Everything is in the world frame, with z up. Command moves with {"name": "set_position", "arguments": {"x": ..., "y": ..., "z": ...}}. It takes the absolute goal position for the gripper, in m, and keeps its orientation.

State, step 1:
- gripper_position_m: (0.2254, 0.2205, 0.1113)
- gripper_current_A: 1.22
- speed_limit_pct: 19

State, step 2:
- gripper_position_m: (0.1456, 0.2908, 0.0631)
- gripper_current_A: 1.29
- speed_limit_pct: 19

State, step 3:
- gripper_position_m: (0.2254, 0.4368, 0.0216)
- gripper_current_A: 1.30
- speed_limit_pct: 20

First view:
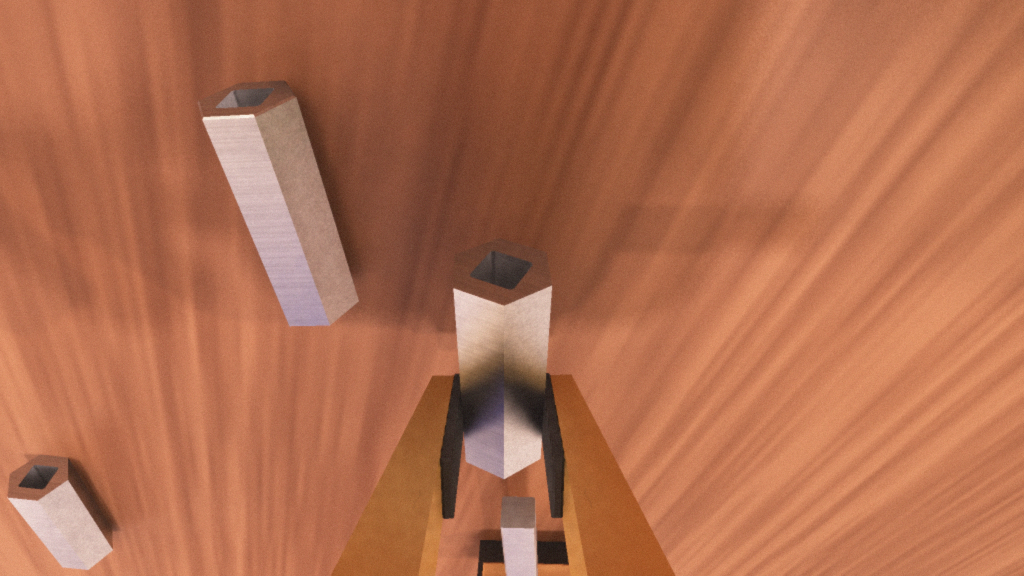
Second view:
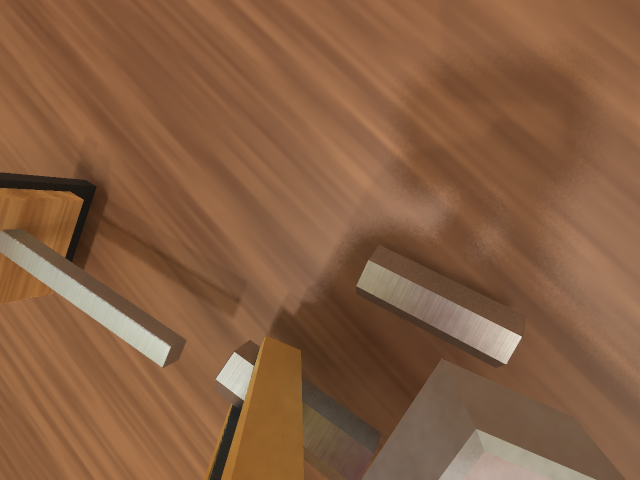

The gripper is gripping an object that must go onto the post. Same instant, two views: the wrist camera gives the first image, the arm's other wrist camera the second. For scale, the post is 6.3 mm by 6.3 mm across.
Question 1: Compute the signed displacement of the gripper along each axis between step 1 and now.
(0.0000, 0.2163, -0.0897)
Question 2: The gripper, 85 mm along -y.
{"name": "set_position", "arguments": {"x": 0.2254, "y": 0.3518, "z": 0.0216}}
